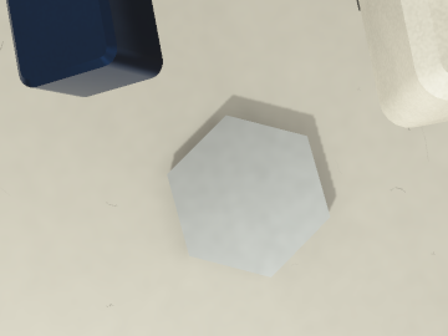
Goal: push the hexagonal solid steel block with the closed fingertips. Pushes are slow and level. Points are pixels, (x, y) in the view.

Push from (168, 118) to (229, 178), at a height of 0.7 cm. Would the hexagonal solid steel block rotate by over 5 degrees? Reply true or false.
false
